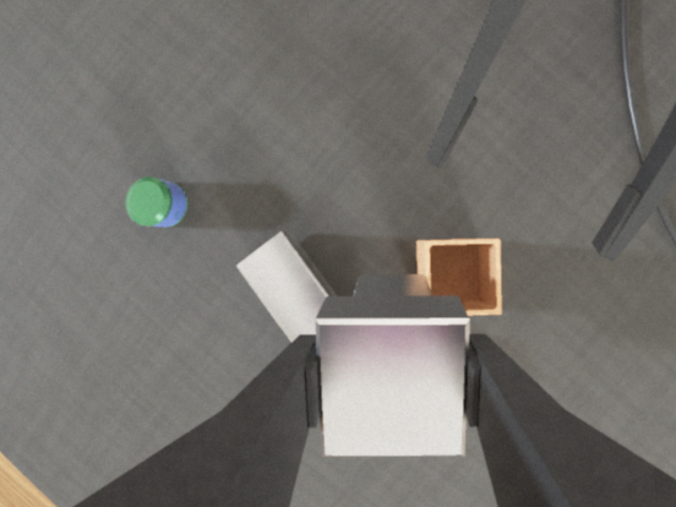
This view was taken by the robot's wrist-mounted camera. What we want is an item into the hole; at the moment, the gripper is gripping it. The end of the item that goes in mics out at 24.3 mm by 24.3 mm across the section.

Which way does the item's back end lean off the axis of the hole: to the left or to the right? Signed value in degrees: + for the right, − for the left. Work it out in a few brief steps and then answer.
Tip at (392, 307)
50 mm back along its center line: (392, 350)
If it were straight, that would be at (395, 327)
The difference has a component of 2.7 px to the left
At about 3.64 px/mm, that's 2.7 / 3.64 = 0.7 mm
Its back end leans asin(0.7 / 50) = 1° that way, so its tip points to the right
Answer: -1

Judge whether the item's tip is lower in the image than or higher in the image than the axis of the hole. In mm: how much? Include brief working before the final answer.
Tip at (392, 307), hole at (463, 277)
Gap along the axis ≈ 5.5 mm
Pushed straight in, it lands at (392, 306)
Its miss has a component of 28.4 px toward the bottom of the picture
Scale that way ≈ 2.71 px/mm
Offset = 28.4 / 2.71 = 10.5 mm
Answer: lower, 10.5 mm

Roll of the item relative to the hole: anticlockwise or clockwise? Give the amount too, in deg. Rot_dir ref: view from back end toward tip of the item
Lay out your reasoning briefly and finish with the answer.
Across its tip, its midline runs from (358, 307) to (426, 307)
Matched to the hole, that would run from (358, 308) to (426, 306)
So it's rolled about 2° clockwise
Answer: clockwise, 2°

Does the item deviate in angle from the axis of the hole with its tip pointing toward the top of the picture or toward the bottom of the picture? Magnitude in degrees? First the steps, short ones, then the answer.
Tip at (392, 307)
50 mm back along its center line: (392, 350)
If it were straight, that would be at (395, 327)
The difference has a component of 22.9 px toward the bottom of the picture
At about 3.59 px/mm, that's 22.9 / 3.59 = 6.4 mm
Its back end leans asin(6.4 / 50) = 7° that way, so its tip points toward the top of the picture
Answer: up, 7°
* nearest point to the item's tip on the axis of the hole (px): (465, 278)
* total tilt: 7°
